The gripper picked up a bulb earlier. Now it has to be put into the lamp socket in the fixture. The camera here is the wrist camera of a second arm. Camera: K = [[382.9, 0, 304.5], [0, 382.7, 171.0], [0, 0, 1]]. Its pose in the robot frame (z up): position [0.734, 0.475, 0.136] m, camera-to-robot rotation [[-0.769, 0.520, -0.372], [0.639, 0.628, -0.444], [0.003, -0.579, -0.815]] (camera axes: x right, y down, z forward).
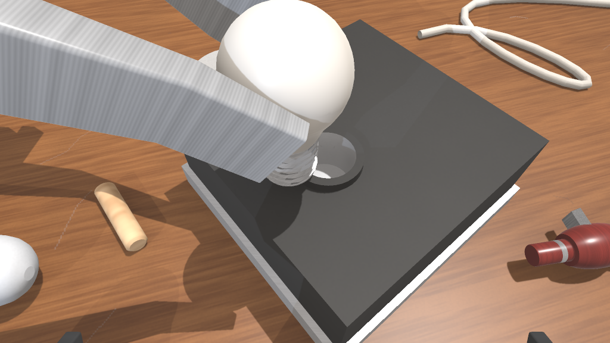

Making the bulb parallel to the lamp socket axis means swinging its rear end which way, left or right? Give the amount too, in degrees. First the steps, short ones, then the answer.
Lower end at (288, 163)
50 mm back along its center line: (283, 15)
If it were straight, that would be at (280, 5)
The difference has a component of 4.4 px right
At about 5.36 px/mm, that's 4.4 / 5.36 = 0.8 mm
Its rear end leans asin(0.8 / 50) = 1° that way, so its lower end points left
Final answer: Left, 1°
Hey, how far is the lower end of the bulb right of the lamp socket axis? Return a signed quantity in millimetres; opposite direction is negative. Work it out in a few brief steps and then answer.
Lower end at (288, 163), lamp socket at (327, 154)
Gap along the axis ≈ 2.3 mm
Pushed straight in, it lands at (288, 167)
Its miss has a component of 37.9 px left
Scale that way ≈ 3.29 px/mm
Offset = 37.9 / 3.29 = 11.5 mm
Final answer: -11.5
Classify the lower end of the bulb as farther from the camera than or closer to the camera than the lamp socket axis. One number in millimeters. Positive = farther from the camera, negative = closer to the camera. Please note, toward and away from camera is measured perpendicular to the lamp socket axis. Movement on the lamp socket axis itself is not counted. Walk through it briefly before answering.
Lower end at (288, 163), lamp socket at (327, 154)
Gap along the axis ≈ 2.3 mm
Pushed straight in, it lands at (288, 167)
Its miss has a component of 14.0 px closer to the camera
Scale that way ≈ 2.63 px/mm
Offset = 14.0 / 2.63 = 5.3 mm
Final answer: -5.3
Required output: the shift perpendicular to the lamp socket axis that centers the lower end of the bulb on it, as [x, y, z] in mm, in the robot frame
[-12.2, 3.5, 0.0]
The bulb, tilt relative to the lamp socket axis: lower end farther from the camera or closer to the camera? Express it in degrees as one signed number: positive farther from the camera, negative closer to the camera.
+4
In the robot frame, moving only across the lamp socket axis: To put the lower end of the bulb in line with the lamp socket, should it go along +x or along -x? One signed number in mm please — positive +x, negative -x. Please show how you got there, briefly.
Move right ≈ 11.5 mm, along [-0.76, 0.65, 0.00]
Move farther from the camera ≈ 5.3 mm, along [-0.65, -0.76, 0.00]
x: 11.5 × -0.76 + 5.3 × -0.65 = -12.2 mm
Final answer: -12.2
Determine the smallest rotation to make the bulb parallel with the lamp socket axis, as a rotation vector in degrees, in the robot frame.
[3, -2, 0]
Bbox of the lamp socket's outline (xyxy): [298, 132, 355, 178]
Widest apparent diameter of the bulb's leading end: 52 px
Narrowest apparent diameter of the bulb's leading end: 43 px
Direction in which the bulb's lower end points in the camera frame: [-0.02, 0.53, 0.85]
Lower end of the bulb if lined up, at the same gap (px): (327, 149)
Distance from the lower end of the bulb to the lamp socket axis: 12.7 mm
